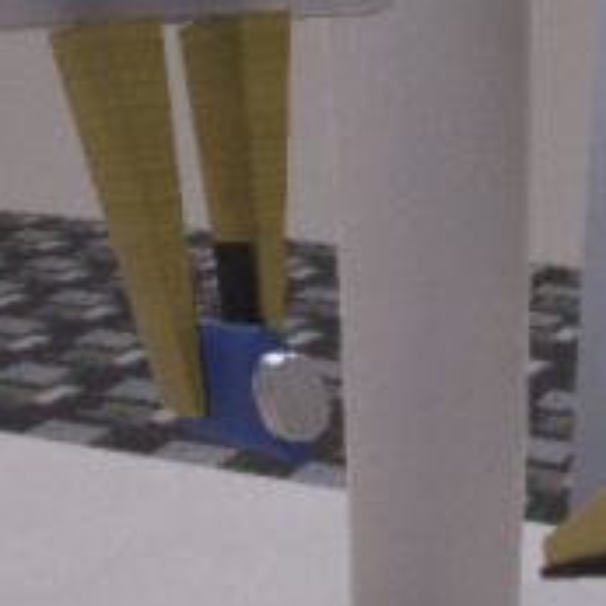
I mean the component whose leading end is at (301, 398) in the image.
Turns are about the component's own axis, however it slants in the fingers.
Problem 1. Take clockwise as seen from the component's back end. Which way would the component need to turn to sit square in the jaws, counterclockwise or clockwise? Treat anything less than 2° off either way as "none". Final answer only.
Counterclockwise
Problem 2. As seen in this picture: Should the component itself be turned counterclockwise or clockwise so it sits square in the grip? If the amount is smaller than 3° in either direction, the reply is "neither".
Clockwise
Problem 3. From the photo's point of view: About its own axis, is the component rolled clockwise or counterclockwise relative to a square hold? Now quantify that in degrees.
Counterclockwise, 13°
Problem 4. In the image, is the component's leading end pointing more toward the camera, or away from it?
Toward
